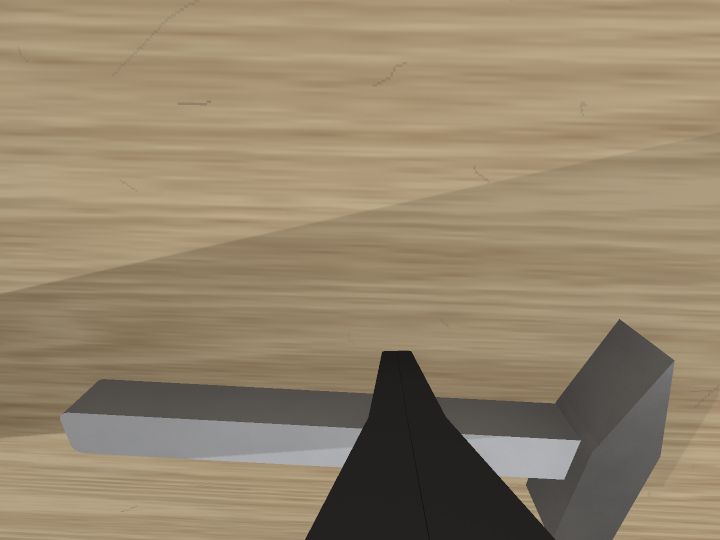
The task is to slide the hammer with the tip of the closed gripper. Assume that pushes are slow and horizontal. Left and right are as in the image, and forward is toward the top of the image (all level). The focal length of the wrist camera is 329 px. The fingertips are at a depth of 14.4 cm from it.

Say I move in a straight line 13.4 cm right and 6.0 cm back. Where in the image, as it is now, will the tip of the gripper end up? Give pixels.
[659, 457]

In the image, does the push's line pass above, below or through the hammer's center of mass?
Above it

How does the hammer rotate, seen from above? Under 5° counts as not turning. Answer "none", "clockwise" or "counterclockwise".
clockwise

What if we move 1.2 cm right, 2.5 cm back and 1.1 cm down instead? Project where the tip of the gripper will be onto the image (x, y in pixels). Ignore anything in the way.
[416, 382]

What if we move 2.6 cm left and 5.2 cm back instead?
[339, 438]
